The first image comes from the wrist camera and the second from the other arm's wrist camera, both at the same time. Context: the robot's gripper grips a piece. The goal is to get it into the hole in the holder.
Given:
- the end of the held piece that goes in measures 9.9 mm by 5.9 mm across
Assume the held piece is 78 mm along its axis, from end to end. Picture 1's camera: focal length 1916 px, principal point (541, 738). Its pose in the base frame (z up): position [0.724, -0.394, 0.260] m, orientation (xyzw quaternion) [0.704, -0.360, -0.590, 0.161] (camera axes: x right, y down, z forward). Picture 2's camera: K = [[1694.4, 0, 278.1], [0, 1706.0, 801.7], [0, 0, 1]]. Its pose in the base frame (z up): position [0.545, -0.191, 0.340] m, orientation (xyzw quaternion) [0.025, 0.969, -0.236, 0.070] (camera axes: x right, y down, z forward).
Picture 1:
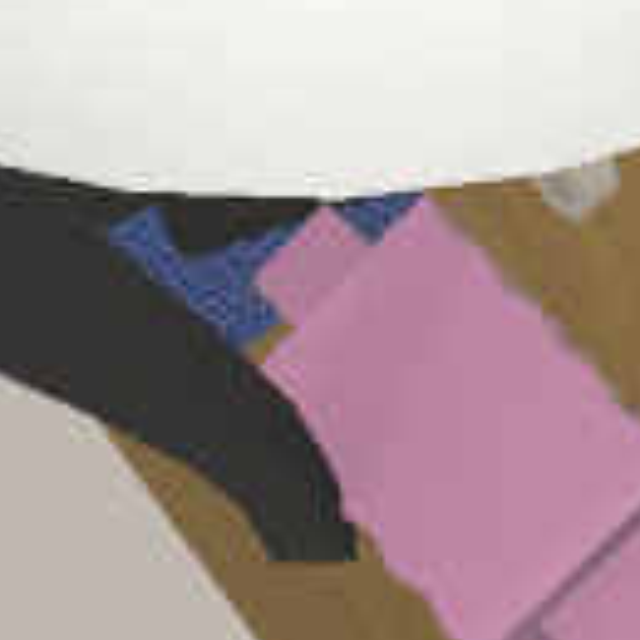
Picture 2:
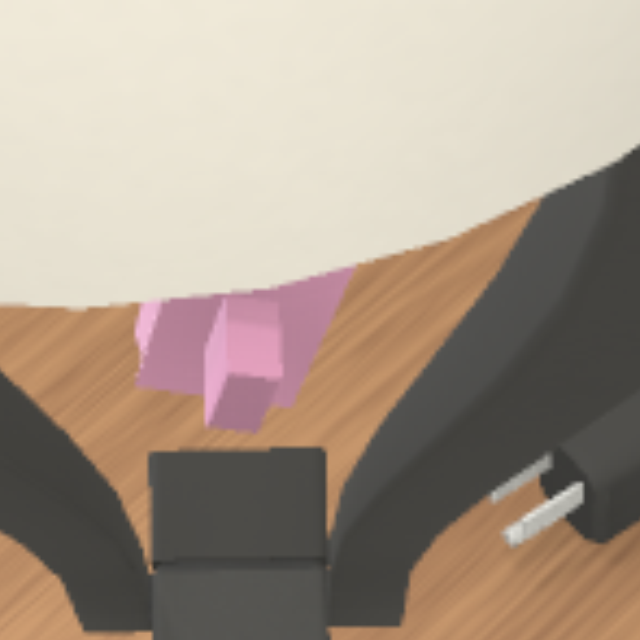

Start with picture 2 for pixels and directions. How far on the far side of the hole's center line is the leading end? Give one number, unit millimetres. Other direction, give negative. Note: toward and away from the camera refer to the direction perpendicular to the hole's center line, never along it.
+0.4
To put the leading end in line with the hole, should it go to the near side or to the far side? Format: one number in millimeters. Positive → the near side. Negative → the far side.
+0.4
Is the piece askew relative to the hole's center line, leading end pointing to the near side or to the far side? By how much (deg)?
near side, 21°
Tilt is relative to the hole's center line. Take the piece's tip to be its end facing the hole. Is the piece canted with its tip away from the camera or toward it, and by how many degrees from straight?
Tip toward the camera, 21°
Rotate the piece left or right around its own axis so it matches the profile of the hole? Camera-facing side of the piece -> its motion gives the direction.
left
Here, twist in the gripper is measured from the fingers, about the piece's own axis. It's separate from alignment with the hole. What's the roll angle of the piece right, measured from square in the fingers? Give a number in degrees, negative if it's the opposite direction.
+18
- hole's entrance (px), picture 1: (271, 180)
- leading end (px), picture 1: (300, 250)
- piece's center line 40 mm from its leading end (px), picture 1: (578, 552)
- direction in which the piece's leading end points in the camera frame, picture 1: [-0.65, -0.73, 0.23]
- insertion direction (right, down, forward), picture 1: [-0.33, -0.91, 0.23]
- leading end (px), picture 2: (243, 404)
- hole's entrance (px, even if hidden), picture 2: (240, 475)
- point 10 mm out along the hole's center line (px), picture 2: (239, 381)
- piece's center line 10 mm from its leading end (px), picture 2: (240, 327)
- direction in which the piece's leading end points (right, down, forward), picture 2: [0.04, 0.92, -0.40]
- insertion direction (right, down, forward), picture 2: [0.02, 1.00, -0.05]
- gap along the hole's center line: 7.7 mm
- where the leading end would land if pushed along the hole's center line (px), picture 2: (244, 476)
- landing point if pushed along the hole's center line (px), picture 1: (275, 181)
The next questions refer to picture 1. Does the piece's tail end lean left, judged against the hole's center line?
no
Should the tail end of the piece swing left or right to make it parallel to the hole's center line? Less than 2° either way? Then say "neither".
left
